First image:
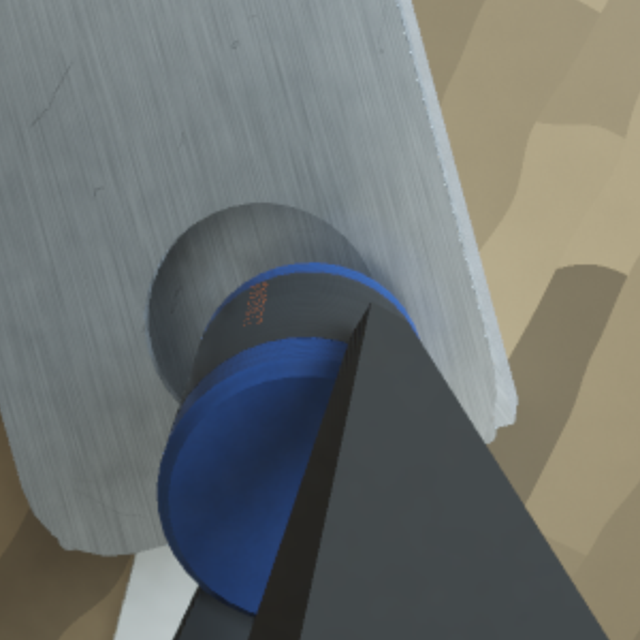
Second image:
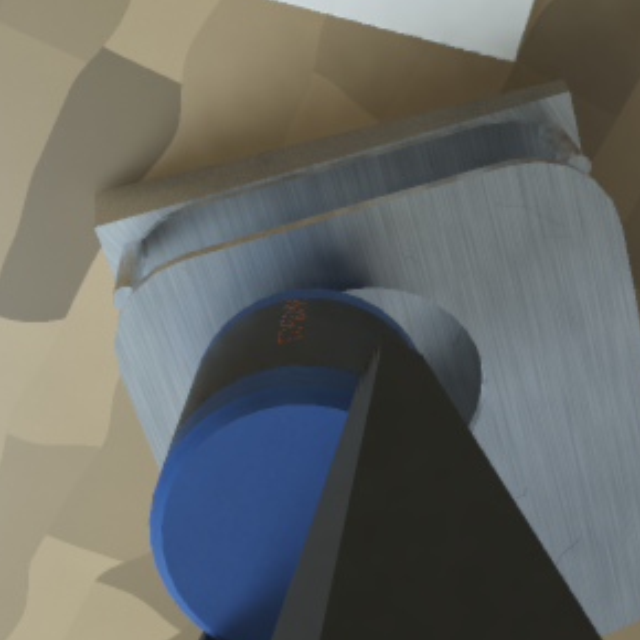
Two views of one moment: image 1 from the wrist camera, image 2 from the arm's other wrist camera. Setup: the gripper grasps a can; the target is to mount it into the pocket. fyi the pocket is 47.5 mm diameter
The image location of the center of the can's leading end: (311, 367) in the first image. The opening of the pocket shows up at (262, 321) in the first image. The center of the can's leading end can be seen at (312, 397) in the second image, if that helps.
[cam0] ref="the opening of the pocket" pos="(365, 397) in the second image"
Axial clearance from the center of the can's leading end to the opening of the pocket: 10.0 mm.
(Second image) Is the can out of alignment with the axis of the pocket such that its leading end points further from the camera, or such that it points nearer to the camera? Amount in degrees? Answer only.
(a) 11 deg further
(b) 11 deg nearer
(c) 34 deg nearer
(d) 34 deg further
a
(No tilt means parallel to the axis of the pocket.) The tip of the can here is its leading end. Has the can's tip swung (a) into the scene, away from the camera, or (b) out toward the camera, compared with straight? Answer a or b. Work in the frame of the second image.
a
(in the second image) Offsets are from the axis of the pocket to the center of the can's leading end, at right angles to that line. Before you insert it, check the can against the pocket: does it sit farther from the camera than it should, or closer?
Closer
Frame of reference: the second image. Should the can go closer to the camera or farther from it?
Farther
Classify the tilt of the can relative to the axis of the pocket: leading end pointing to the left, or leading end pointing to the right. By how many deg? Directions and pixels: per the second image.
right, 4 deg
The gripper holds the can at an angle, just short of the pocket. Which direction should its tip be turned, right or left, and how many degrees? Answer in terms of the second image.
Left, 4 degrees
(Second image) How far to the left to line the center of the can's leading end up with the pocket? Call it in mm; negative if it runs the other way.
-10
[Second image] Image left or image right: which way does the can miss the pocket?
Image left
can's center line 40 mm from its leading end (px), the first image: (305, 467)
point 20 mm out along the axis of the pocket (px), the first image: (244, 340)
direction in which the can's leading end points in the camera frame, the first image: [-0.06, -0.21, 0.98]
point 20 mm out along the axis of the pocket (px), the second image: (378, 456)
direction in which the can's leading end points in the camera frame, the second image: [-0.06, -0.21, 0.98]
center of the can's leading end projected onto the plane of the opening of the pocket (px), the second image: (308, 369)
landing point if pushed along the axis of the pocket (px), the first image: (317, 356)
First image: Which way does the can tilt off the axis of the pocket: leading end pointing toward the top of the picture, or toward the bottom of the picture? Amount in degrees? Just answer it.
up, 10 deg
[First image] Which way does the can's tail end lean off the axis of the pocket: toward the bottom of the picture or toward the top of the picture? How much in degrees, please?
down, 10 deg
